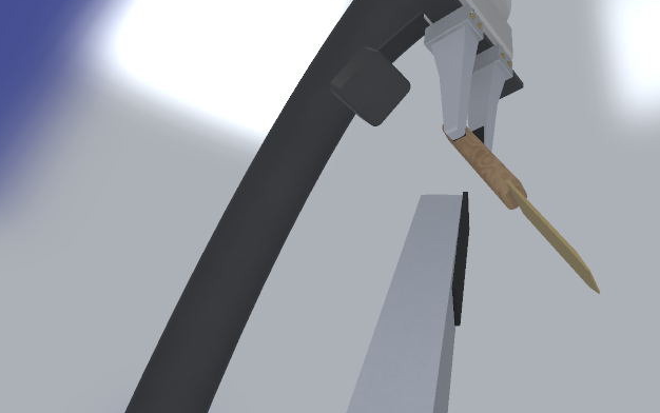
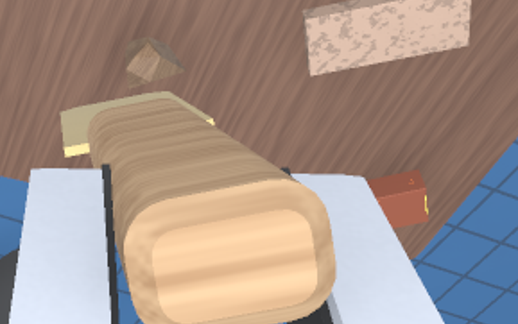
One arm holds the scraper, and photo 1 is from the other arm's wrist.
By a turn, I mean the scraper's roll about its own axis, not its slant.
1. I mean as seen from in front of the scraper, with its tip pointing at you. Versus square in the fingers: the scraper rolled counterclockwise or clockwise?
clockwise
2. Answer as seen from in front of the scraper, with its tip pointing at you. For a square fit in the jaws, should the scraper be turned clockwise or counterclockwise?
counterclockwise
